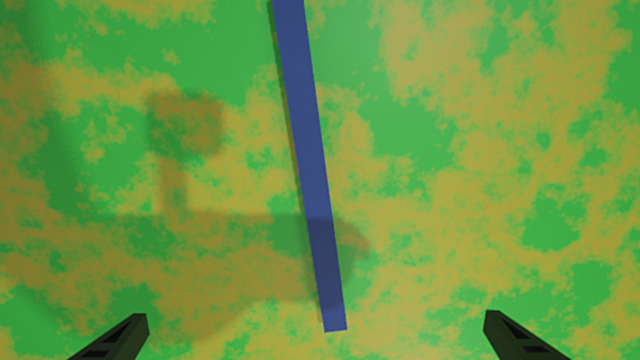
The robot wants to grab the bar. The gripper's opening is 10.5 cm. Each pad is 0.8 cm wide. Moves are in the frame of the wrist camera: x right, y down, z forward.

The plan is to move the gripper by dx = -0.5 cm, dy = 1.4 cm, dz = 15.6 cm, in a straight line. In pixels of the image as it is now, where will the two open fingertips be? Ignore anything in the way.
(240, 259) and (382, 258)

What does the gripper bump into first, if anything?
The table
